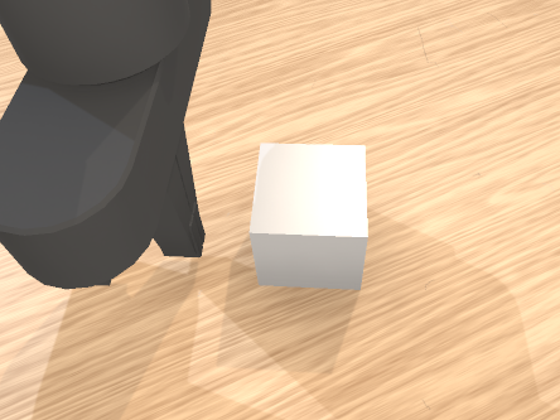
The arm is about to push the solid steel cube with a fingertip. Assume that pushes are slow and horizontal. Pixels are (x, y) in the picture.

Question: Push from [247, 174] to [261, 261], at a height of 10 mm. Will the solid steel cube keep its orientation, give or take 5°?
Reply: No.
